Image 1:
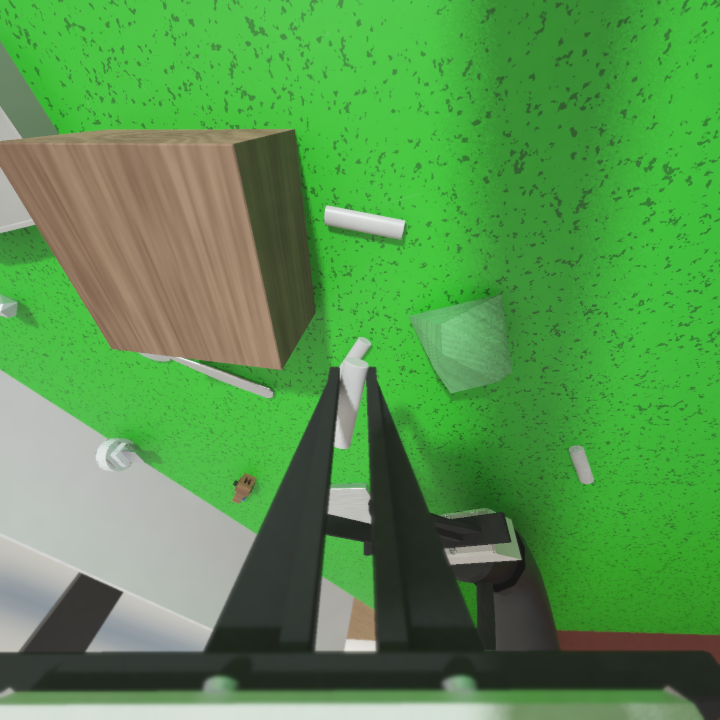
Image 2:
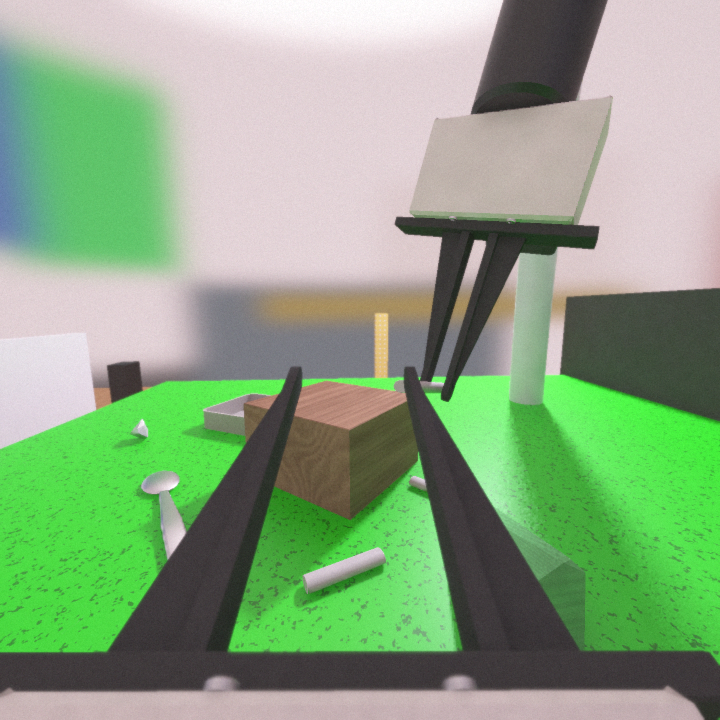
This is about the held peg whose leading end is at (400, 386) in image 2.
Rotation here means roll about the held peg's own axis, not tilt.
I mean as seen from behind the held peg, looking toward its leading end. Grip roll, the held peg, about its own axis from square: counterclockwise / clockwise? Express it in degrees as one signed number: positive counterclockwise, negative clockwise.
-16
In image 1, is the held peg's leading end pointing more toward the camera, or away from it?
away
